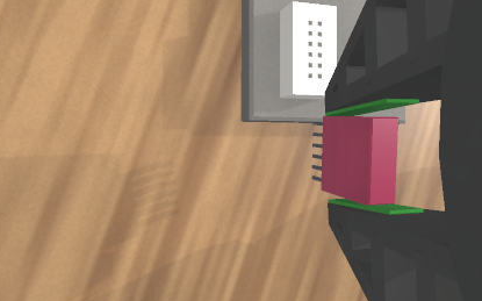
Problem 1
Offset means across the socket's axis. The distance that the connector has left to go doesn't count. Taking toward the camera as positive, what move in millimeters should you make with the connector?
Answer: -6 mm

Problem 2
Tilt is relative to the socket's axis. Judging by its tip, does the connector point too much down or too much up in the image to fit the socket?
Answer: up

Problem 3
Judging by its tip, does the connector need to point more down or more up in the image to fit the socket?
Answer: down

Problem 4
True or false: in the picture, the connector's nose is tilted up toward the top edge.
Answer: True

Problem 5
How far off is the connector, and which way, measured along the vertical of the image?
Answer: 24 mm toward the bottom
